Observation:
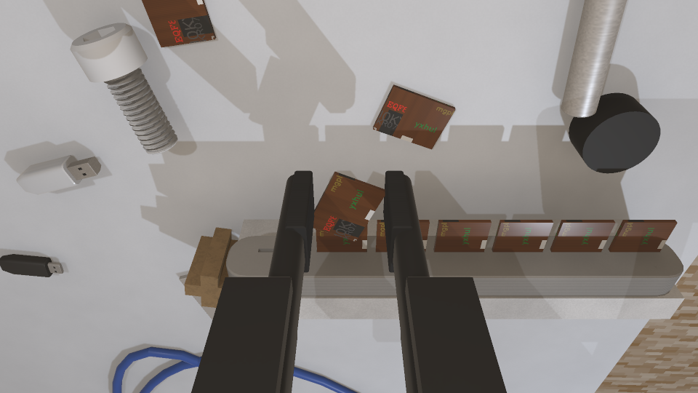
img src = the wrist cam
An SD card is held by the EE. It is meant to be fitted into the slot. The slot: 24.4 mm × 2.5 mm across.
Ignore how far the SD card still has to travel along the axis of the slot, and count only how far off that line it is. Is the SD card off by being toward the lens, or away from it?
Toward the lens, 6 mm.
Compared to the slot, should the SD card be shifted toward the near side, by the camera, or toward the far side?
Toward the far side, 6 mm.
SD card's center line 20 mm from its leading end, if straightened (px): [330, 199]
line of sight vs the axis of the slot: 45 degrees
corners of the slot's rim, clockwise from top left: [258, 248], [308, 248], [308, 252], [257, 252]
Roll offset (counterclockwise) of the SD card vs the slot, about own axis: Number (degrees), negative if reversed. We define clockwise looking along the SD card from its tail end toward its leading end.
0
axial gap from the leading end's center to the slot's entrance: 15 mm
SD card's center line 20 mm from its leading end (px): [349, 202]
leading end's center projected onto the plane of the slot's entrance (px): [332, 255]
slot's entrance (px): [283, 250]
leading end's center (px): [331, 232]
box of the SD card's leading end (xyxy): [307, 223, 355, 241]
